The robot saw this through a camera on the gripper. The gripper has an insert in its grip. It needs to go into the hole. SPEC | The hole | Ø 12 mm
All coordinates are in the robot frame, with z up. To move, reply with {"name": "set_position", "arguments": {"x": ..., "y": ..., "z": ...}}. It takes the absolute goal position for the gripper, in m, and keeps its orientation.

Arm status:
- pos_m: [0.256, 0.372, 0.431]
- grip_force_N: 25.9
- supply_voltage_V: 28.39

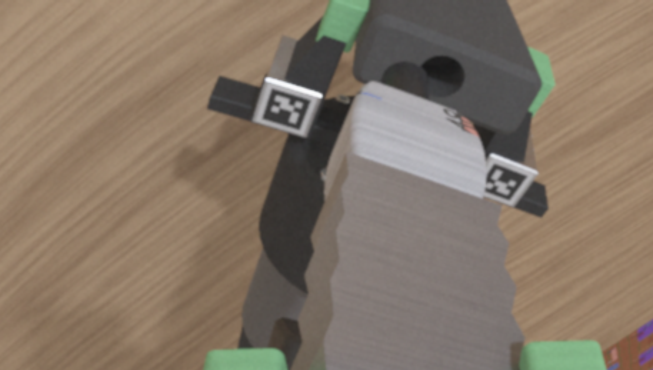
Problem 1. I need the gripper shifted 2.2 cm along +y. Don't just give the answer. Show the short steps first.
Now at [0.256, 0.372, 0.431]
Move by [0.000, 0.022, 0.000]
x: 0.256 + 0.000 = 0.256
y: 0.372 + 0.022 = 0.394
z: 0.431 + 0.000 = 0.431
=> {"name": "set_position", "arguments": {"x": 0.256, "y": 0.394, "z": 0.431}}
